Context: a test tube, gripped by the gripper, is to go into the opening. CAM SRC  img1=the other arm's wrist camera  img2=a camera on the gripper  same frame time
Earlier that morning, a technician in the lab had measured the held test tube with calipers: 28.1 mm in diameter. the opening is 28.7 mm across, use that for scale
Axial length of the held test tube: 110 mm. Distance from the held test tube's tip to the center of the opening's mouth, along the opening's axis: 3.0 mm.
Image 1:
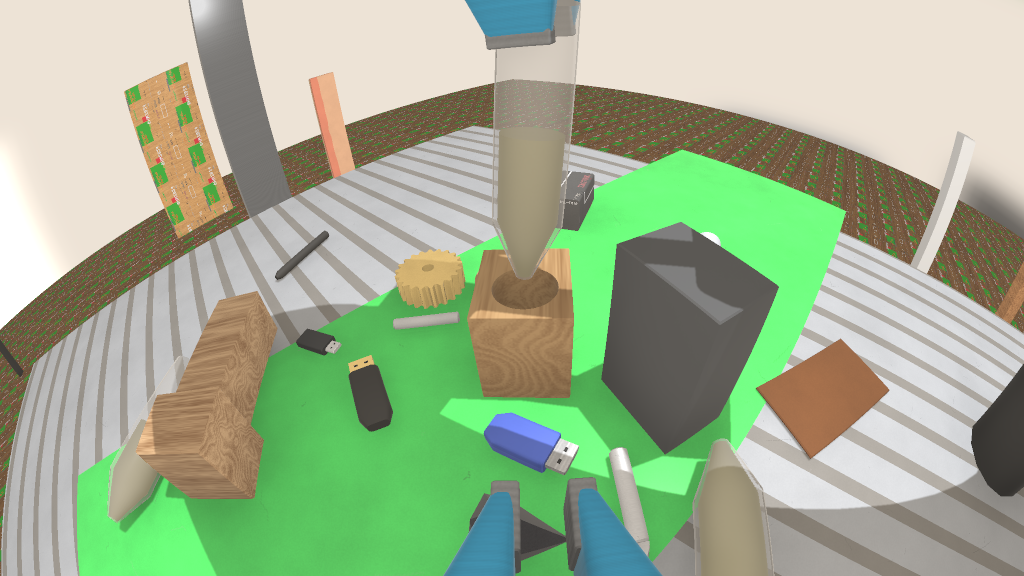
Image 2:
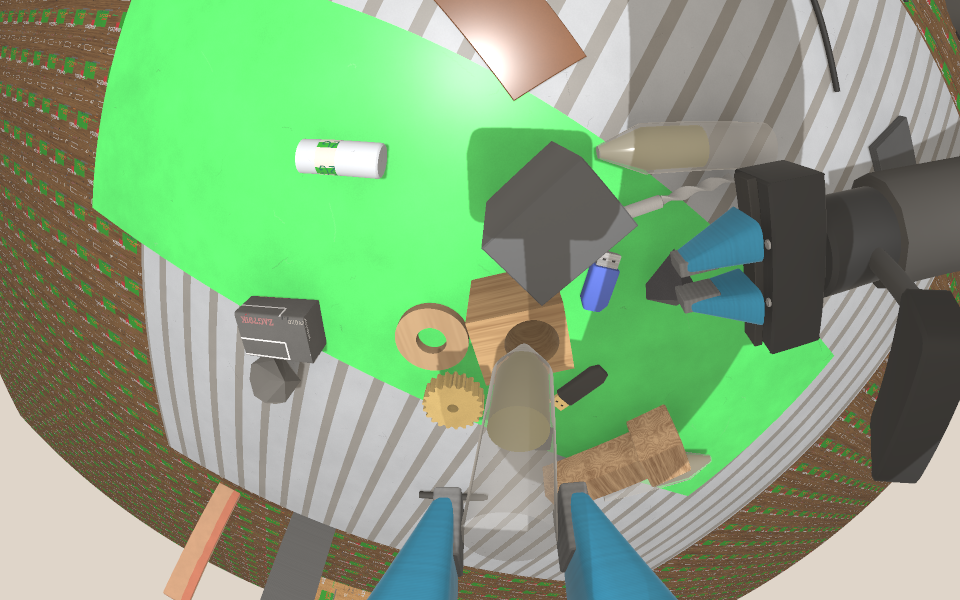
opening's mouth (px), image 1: [525, 287]
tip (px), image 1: [524, 275]
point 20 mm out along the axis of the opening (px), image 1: [522, 247]
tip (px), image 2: [524, 349]
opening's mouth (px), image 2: [532, 343]
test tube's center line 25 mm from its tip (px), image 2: [522, 377]
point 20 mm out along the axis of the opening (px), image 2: [535, 367]
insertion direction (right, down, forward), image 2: [0.04, -0.47, 0.88]
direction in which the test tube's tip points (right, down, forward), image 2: [0.13, -0.39, 0.91]
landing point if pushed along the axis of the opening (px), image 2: [523, 346]
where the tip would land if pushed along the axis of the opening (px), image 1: [524, 280]
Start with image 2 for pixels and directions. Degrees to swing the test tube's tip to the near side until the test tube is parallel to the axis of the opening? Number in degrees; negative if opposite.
6
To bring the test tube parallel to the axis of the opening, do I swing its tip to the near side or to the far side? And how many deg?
6° to the near side
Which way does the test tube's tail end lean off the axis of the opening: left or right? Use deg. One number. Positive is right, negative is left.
-5
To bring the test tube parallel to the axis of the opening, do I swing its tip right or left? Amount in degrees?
5° left
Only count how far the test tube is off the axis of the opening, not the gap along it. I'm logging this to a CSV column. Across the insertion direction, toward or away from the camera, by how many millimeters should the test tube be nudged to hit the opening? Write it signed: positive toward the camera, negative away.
0.9
